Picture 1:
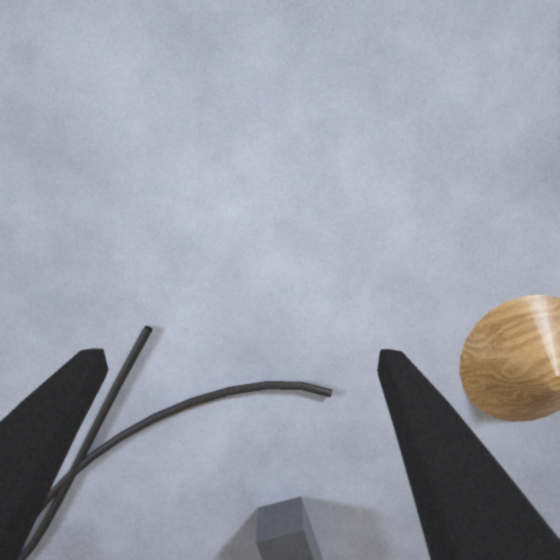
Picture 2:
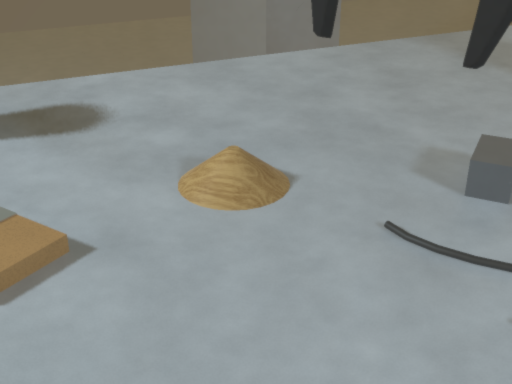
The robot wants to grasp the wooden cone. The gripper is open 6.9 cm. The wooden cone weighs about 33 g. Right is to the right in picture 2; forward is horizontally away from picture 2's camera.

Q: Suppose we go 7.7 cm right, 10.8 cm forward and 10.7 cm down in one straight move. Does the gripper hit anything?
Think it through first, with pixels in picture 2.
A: Path of the gripper's tip: (391, 51) to (464, 170)
Height above the table: 14.0 cm to 3.2 cm
Nothing is in the way.
Answer: No
